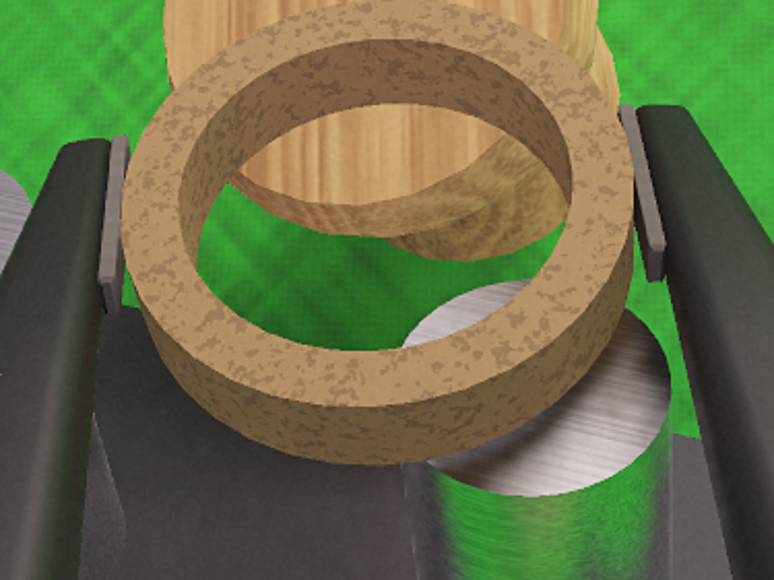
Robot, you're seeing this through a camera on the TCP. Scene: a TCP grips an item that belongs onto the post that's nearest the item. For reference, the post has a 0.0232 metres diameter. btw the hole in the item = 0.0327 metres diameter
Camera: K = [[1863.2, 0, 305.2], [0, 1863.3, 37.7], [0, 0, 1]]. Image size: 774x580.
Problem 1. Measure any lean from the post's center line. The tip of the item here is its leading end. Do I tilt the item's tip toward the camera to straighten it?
Yes.
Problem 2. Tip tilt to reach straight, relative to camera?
8° toward the camera.
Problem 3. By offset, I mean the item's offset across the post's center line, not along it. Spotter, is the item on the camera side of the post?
No
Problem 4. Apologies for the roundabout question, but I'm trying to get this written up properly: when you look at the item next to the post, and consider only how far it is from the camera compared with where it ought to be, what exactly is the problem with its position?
It's too far from the camera
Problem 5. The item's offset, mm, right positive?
-11.0 mm
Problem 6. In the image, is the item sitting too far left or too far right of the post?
Left
